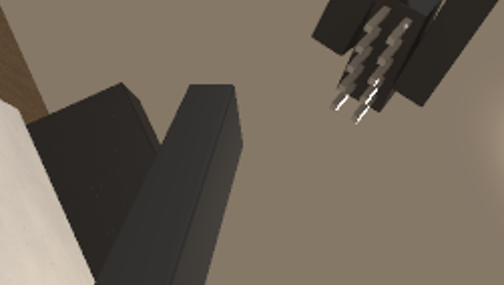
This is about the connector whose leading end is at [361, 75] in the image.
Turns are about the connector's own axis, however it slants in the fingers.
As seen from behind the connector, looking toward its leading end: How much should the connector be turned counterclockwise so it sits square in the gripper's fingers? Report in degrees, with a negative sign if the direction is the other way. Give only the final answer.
4.5
